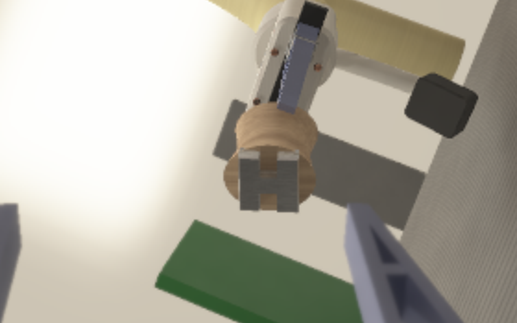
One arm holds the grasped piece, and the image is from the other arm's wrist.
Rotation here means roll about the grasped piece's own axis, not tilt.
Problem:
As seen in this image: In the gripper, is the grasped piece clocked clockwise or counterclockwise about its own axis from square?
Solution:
Counterclockwise
